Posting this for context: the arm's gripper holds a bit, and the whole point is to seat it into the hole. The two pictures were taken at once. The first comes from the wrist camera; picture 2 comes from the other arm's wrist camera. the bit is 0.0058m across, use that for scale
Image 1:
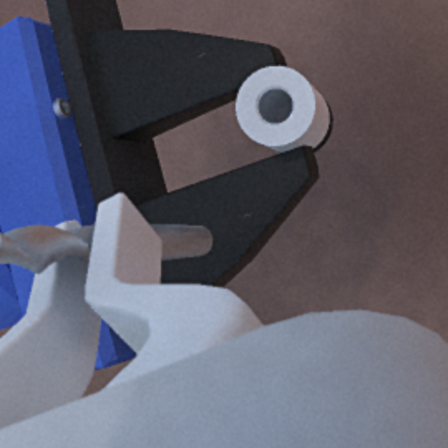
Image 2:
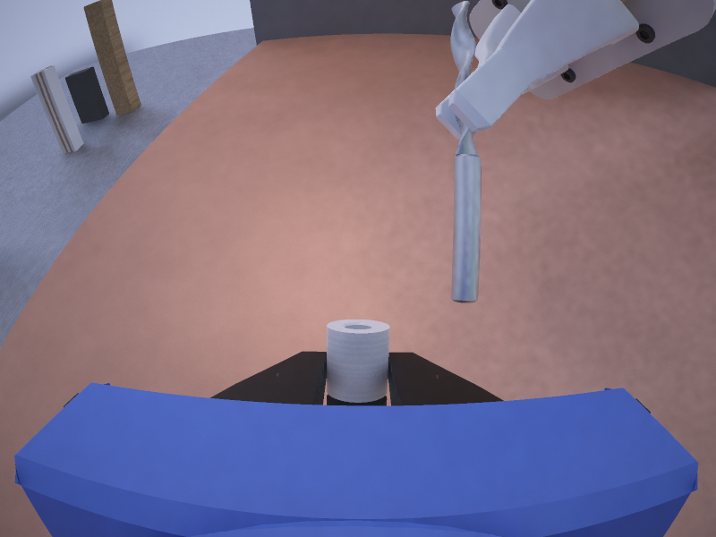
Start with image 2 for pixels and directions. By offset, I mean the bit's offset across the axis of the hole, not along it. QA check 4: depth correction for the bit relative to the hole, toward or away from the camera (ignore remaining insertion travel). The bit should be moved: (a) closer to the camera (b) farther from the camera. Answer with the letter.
b
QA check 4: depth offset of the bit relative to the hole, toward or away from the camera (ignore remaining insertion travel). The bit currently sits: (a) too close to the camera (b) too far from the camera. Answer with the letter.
a
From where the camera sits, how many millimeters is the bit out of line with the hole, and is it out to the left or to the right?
24 mm, to the right
